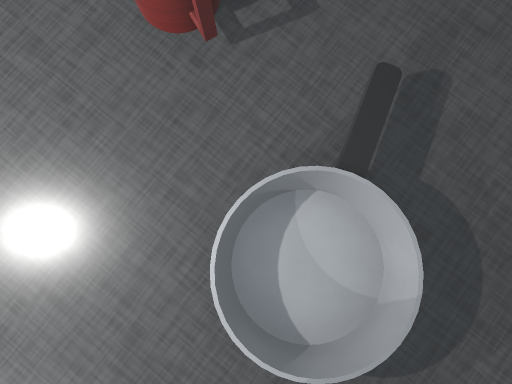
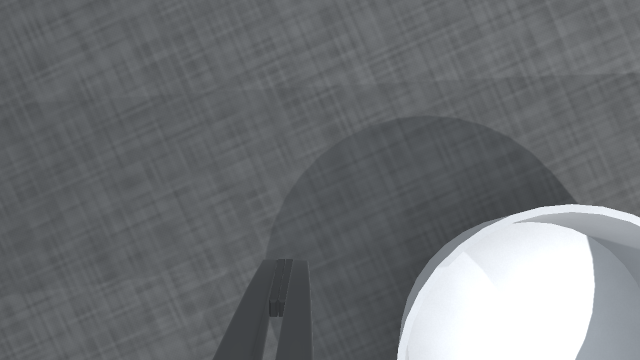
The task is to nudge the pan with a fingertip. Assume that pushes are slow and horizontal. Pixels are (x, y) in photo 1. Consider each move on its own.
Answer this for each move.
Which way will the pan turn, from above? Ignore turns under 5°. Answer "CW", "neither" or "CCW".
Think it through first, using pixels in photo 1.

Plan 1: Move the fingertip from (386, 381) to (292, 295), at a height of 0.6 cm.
Center of mass: (312, 259)
Looking along the push, its line passes 3.4 cm left of the center of mass.
Pushing on the left turns it clockwise.
Answer: CW

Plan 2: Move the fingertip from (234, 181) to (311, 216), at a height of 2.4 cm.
Center of mass: (312, 259)
Looking along the push, its line passes 3.1 cm left of the center of mass.
Pushing on the left turns it clockwise.
Answer: CW

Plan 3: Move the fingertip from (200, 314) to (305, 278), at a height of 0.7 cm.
Center of mass: (312, 259)
Looking along the push, its line passes 1.4 cm right of the center of mass.
Pushing on the right turns it counterclockwise.
Answer: CCW

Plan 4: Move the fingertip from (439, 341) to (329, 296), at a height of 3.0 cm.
Center of mass: (312, 259)
Looking along the push, its line passes 2.1 cm left of the center of mass.
Pushing on the left turns it clockwise.
Answer: CW

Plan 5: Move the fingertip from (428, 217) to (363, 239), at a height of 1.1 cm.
Center of mass: (312, 259)
Looking along the push, its line passes 0.1 cm right of the center of mass.
That leaves almost no lever to turn it.
Answer: neither

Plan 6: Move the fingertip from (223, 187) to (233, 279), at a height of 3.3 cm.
Center of mass: (312, 259)
Looking along the push, its line passes 6.6 cm right of the center of mass.
Pushing on the right turns it counterclockwise.
Answer: CCW

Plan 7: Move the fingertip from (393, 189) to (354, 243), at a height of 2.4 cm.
Center of mass: (312, 259)
Looking along the push, its line passes 1.8 cm left of the center of mass.
Pushing on the left turns it clockwise.
Answer: CW
